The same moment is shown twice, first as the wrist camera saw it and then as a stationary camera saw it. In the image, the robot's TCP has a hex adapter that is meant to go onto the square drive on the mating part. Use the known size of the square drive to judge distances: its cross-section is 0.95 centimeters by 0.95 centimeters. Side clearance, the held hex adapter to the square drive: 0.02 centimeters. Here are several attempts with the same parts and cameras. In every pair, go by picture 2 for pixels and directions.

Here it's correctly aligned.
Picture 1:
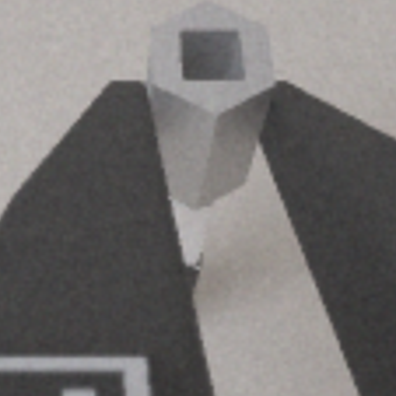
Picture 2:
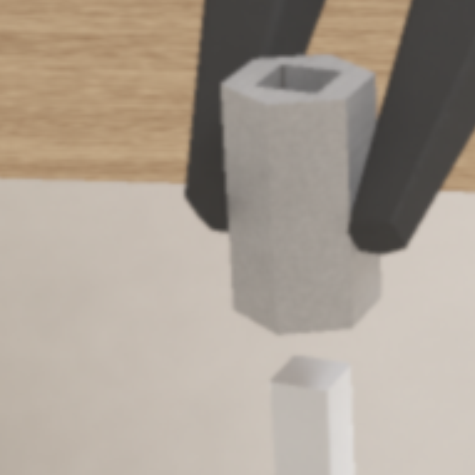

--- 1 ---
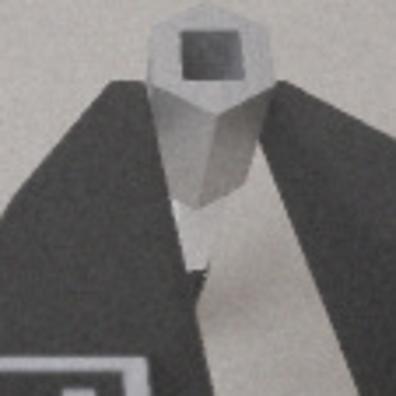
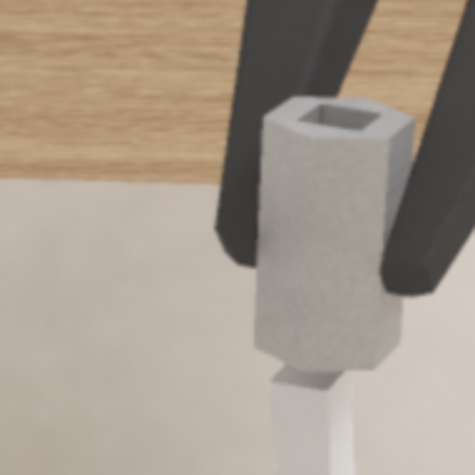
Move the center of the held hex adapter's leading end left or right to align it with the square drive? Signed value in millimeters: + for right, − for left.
-3

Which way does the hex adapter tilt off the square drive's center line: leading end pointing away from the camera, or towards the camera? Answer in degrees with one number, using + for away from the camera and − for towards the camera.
-3

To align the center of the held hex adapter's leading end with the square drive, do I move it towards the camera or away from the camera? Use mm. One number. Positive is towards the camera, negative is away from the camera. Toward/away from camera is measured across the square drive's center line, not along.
-2

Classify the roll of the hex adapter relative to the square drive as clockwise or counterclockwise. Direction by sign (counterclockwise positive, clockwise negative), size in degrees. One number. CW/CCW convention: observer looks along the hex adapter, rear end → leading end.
2

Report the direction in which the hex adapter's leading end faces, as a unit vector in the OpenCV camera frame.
[-0.07, 0.95, 0.31]

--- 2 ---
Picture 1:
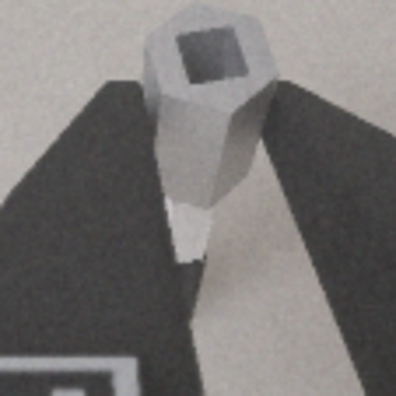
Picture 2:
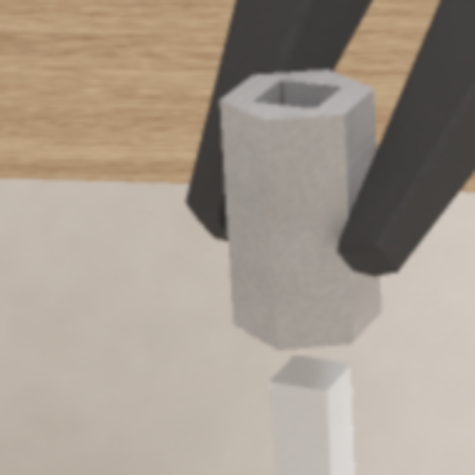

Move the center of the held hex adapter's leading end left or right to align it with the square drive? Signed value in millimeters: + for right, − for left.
0

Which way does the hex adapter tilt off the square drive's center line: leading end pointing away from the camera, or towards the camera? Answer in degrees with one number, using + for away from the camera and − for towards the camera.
-1

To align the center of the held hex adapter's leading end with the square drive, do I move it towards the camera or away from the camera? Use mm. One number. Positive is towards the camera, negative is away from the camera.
0

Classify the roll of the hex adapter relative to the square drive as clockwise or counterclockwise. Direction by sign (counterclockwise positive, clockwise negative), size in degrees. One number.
0

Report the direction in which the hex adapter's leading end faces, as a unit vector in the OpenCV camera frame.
[0.01, 0.93, 0.36]

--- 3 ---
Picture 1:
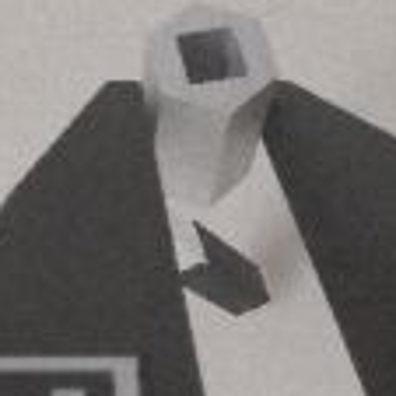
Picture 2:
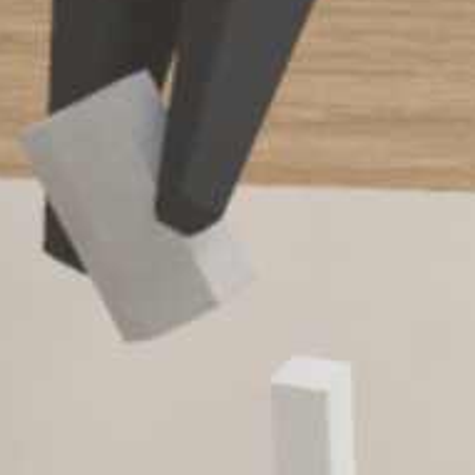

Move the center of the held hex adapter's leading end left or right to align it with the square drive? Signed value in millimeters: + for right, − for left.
18

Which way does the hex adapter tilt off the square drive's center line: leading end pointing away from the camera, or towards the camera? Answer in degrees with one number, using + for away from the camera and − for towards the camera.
-16

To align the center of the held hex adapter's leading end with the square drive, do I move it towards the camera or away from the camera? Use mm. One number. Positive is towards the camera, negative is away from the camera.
10

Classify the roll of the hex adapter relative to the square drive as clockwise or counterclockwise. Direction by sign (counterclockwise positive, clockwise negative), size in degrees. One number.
-3

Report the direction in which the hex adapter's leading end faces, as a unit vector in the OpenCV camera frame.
[0.45, 0.89, 0.13]

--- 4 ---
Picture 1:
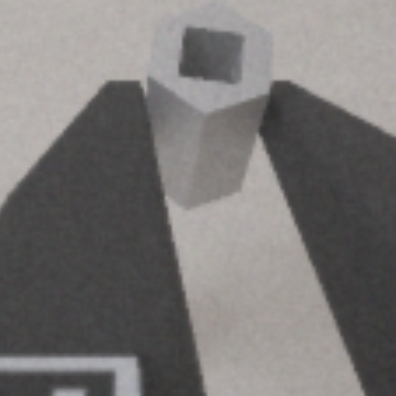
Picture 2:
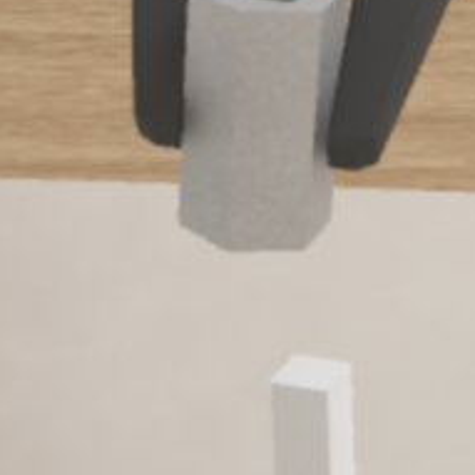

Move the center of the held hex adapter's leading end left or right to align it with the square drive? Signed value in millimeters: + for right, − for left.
7

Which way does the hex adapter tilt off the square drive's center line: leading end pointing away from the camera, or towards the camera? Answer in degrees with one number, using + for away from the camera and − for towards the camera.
1

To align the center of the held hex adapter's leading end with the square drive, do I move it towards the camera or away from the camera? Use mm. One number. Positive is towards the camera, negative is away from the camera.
-6

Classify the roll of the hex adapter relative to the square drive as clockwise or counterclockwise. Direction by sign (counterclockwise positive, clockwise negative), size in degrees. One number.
4

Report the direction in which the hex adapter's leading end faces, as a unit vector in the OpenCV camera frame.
[-0.09, 0.92, 0.38]
